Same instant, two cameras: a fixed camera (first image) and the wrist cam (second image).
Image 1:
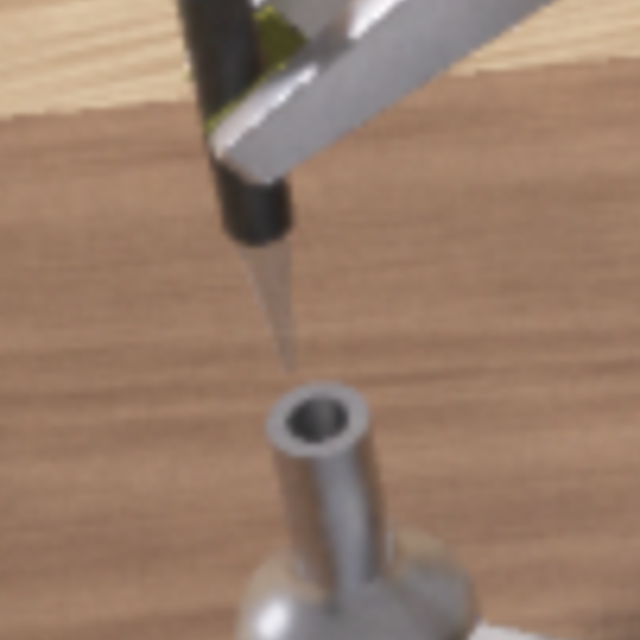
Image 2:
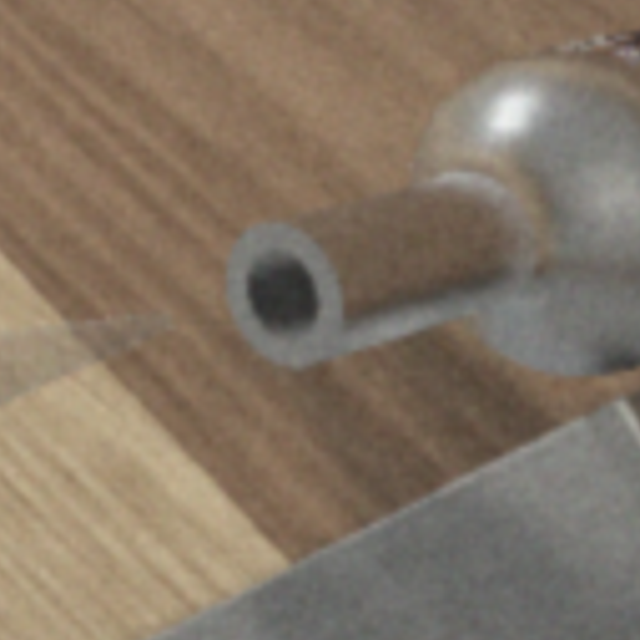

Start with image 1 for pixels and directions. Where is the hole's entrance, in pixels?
[317, 419]

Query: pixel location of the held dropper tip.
[289, 371]

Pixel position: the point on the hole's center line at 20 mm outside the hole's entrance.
[300, 328]

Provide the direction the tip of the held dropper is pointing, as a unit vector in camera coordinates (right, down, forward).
[0.02, 0.73, 0.68]

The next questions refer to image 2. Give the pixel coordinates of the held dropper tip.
[170, 319]

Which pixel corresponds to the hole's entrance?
[281, 295]

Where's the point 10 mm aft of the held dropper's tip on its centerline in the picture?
[98, 338]

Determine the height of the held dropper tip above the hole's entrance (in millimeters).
13.1

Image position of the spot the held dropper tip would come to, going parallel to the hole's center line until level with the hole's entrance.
[259, 293]

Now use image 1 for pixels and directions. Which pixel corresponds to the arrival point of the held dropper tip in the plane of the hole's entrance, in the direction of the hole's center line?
[301, 430]

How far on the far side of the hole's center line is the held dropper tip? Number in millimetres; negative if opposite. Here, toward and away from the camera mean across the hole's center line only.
-1.6

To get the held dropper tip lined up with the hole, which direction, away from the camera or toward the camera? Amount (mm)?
1.6 mm away
